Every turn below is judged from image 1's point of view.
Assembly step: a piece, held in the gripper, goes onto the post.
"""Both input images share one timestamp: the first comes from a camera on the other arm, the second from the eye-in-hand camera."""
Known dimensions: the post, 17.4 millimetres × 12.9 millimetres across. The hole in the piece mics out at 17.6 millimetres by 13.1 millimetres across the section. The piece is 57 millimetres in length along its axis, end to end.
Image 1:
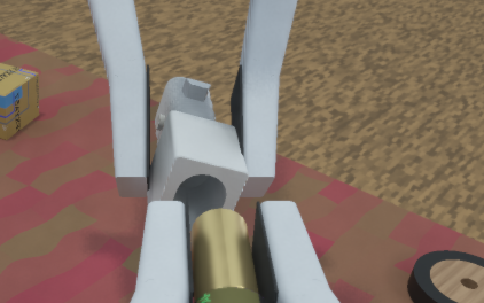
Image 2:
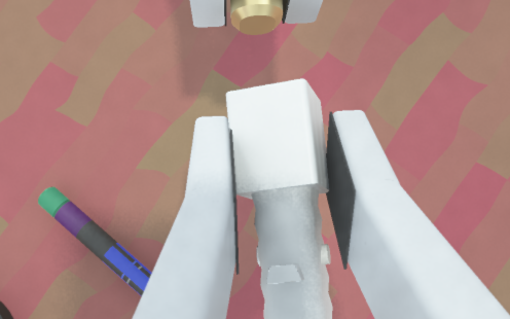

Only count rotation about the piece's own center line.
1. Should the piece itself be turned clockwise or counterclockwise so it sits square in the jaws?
Counterclockwise
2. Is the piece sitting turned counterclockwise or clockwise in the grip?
Clockwise
